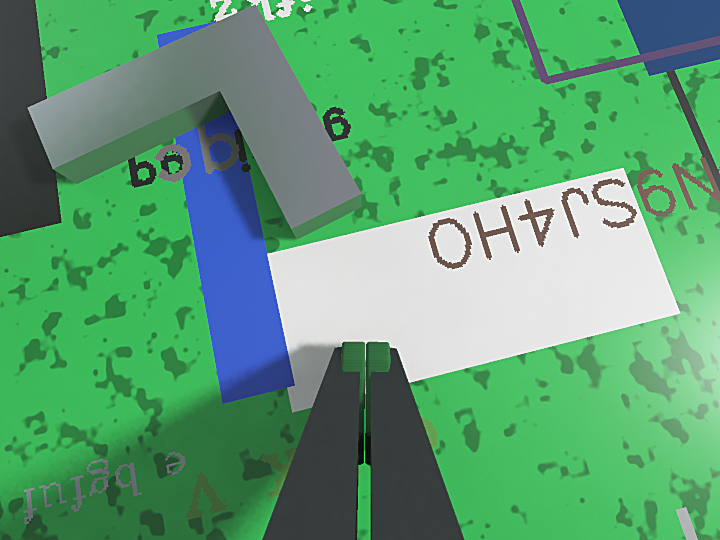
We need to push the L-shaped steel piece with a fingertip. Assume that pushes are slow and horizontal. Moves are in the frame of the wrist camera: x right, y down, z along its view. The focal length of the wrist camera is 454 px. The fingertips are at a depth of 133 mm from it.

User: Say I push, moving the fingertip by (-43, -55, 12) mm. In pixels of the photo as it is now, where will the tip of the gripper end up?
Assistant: (231, 177)

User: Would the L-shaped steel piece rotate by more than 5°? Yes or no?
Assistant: No
